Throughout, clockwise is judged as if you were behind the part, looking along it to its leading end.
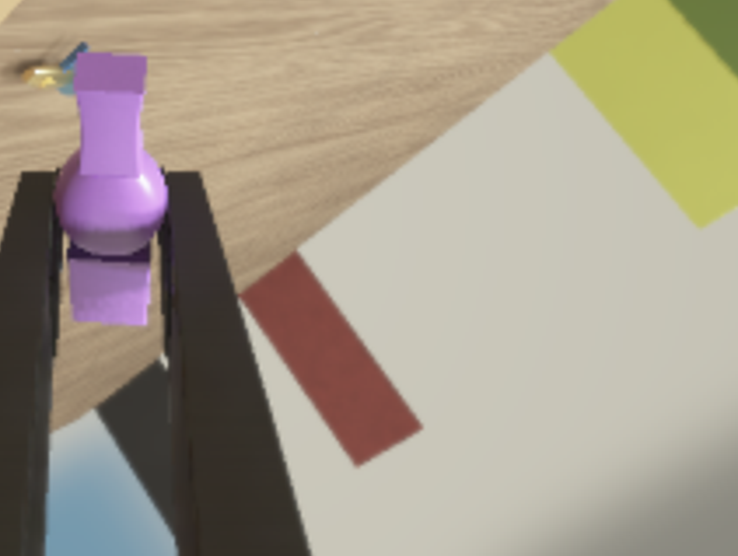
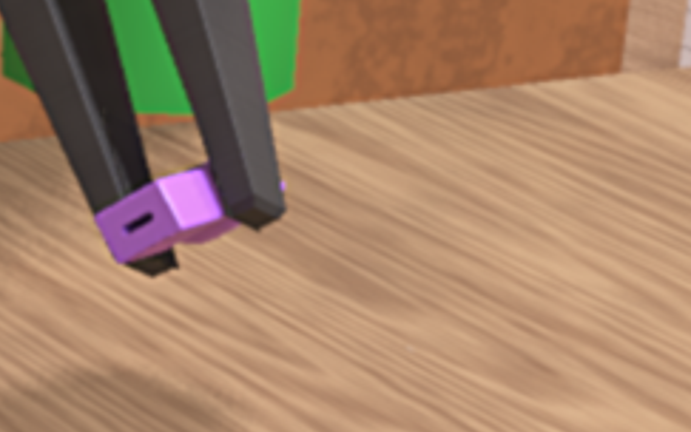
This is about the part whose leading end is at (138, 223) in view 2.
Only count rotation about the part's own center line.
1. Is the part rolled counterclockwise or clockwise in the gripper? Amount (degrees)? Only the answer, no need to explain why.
4° clockwise
